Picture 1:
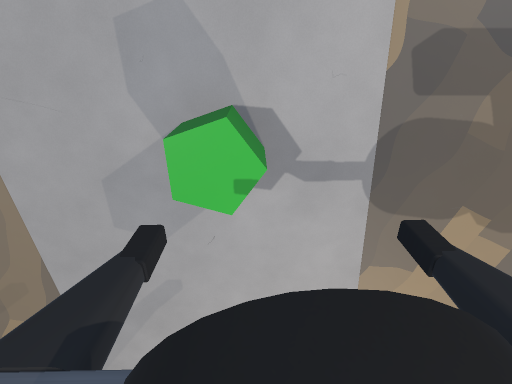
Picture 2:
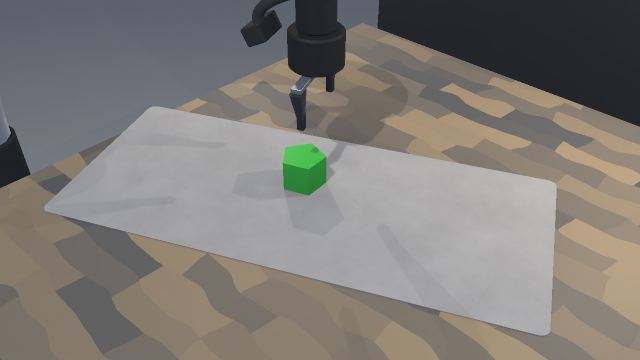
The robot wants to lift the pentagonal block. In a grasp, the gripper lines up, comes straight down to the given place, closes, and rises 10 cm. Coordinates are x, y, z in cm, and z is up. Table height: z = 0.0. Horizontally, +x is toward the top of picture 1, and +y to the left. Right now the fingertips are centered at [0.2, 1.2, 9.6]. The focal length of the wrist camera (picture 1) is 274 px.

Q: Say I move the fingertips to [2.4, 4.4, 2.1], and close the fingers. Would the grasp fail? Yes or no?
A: No
